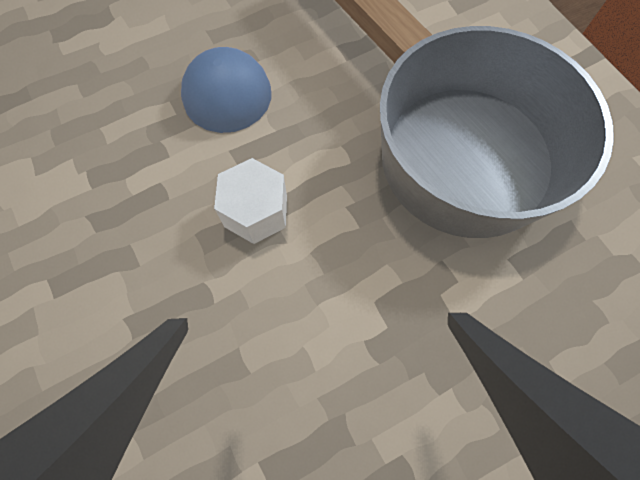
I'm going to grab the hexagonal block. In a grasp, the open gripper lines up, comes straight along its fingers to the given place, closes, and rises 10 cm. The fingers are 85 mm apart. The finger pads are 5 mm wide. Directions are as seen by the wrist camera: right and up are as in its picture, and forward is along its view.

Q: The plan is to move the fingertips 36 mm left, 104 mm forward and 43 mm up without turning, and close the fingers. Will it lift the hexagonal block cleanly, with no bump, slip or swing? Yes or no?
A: Yes

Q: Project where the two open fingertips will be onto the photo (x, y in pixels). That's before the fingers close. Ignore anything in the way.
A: (180, 212) and (329, 209)

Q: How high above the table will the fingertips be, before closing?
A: 15 mm
